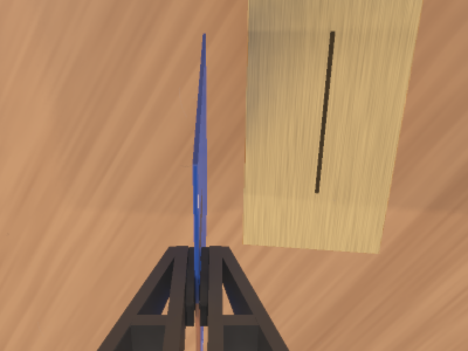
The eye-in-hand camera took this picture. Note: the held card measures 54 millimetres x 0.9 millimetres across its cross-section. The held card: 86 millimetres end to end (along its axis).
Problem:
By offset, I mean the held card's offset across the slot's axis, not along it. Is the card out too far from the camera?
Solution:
Yes
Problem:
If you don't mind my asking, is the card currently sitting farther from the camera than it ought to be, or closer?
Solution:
farther
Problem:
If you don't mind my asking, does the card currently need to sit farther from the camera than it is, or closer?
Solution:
closer
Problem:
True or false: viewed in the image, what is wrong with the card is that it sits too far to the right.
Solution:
False
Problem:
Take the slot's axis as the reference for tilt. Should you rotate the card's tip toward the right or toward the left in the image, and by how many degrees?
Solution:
Toward the right, 7°
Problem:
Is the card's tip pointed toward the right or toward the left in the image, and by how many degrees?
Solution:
Toward the left, 7°
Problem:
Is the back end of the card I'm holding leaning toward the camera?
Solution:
Yes.
